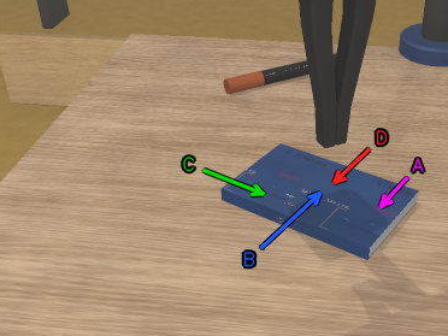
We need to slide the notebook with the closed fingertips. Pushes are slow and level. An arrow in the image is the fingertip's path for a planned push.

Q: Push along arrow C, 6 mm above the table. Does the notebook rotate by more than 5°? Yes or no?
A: Yes
